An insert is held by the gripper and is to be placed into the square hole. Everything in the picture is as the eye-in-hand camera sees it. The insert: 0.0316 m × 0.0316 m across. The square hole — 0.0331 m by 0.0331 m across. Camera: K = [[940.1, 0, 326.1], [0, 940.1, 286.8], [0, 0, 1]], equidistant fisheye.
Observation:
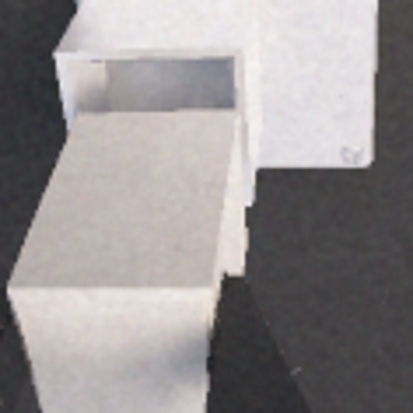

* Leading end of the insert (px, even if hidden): (165, 176)
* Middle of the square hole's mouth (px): (156, 131)
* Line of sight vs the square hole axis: 32 deg
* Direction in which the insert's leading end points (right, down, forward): [0.00, -0.65, 0.76]
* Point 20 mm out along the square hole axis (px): (141, 183)
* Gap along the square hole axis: 13.8 mm
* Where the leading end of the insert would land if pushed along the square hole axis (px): (174, 140)
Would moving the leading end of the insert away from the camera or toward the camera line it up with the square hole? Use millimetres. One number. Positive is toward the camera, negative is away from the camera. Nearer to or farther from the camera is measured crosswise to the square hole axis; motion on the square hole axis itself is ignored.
1.1
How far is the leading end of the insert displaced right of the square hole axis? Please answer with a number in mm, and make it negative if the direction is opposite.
4.3
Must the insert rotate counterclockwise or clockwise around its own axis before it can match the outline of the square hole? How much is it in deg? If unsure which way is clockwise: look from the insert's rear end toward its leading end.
0 deg
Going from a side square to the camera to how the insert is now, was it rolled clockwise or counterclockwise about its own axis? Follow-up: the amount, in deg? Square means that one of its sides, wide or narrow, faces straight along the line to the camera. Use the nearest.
17 deg counterclockwise
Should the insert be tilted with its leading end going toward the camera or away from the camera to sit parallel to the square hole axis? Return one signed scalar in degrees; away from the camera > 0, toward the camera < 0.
0
